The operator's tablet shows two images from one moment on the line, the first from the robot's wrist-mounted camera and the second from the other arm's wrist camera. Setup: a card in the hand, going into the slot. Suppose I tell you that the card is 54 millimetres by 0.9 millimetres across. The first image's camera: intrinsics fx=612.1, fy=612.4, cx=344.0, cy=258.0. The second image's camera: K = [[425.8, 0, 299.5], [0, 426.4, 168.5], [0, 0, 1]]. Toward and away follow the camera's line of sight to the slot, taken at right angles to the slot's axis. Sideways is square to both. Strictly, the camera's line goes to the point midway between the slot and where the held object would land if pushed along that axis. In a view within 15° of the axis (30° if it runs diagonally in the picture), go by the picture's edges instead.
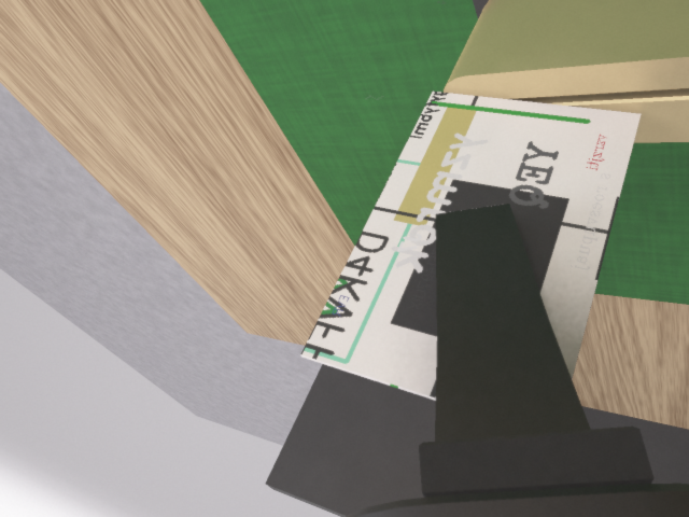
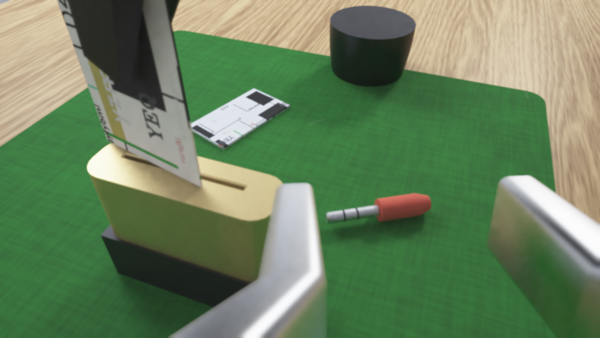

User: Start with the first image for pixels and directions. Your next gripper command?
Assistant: Roll the card 12 degrees counterclockwise, as seen from its rear end. Move the card 12.7 mm right and 5.5 mm to the near side. Then push it straight in.
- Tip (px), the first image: (529, 102)
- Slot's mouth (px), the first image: (584, 99)
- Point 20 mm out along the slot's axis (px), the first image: (566, 156)
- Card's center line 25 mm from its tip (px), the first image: (503, 171)
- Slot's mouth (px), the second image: (181, 170)
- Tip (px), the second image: (152, 162)
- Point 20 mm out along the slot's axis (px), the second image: (172, 129)
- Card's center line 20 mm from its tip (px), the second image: (140, 121)
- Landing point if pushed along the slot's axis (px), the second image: (152, 162)
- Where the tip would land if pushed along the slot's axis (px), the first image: (530, 102)
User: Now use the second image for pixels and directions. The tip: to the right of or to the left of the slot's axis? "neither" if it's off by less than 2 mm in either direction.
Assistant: Left
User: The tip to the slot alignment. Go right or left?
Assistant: Right
